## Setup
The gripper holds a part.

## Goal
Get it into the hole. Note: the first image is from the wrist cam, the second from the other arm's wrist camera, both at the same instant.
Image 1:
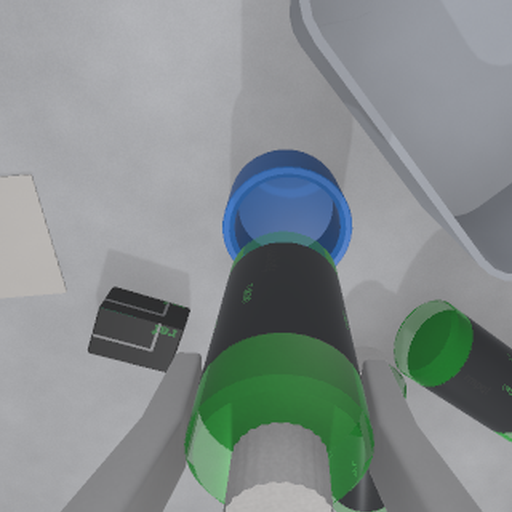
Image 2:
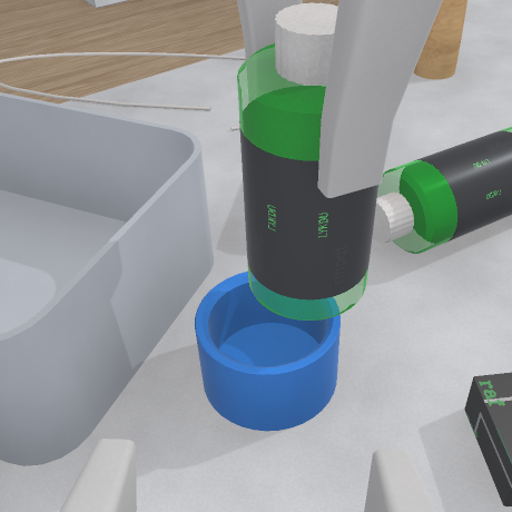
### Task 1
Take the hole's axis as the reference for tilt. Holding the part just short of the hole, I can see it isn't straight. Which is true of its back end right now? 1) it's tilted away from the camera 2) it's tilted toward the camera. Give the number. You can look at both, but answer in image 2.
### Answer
2

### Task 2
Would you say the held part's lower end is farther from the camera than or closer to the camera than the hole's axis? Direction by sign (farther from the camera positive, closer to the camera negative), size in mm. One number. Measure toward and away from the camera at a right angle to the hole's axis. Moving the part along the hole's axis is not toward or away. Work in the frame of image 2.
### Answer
5
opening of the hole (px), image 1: [288, 230]
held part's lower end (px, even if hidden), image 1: [284, 278]
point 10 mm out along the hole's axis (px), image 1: [289, 241]
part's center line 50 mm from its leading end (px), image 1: [281, 377]
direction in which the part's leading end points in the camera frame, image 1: [-0.03, -0.36, 0.93]
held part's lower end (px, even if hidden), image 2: [307, 280]
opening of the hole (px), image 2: [267, 316]
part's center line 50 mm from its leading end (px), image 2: [311, 147]
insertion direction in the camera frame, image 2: [0.01, 0.77, 0.64]
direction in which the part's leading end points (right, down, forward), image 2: [0.00, 0.74, 0.67]
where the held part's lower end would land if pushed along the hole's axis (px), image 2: [307, 305]
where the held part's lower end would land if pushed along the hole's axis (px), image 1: [283, 264]
